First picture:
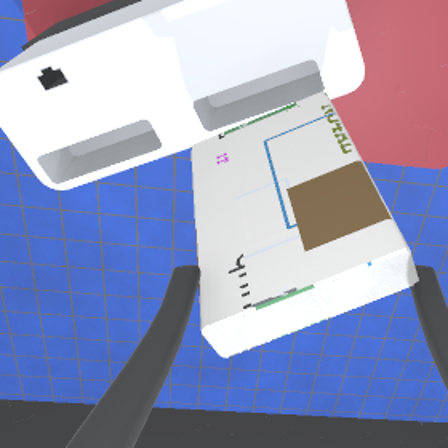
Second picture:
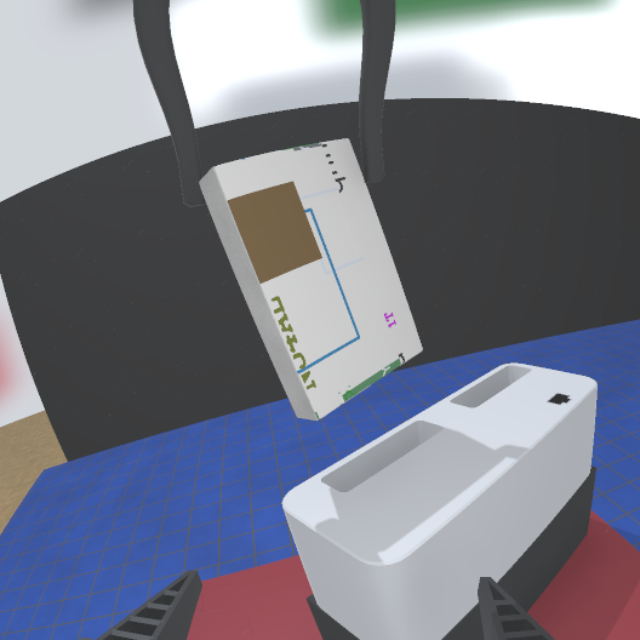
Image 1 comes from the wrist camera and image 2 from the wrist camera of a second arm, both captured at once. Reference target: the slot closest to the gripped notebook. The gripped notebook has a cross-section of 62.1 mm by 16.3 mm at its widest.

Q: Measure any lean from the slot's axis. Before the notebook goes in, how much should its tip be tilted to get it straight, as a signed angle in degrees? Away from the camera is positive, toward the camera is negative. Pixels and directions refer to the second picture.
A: +2°
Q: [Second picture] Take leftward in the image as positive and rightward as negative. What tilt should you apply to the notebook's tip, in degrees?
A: 10°
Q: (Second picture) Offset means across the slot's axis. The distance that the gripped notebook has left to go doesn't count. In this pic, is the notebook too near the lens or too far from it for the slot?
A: Too far
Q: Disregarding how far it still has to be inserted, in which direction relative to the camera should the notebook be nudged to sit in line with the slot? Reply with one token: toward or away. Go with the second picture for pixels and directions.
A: toward
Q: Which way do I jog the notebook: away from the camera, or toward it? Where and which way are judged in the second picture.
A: toward
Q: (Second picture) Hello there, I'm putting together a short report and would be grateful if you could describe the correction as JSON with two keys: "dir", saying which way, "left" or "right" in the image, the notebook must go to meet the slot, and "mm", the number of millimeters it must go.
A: {"dir": "right", "mm": 4}
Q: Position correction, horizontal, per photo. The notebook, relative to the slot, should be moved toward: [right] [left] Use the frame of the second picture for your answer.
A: Right
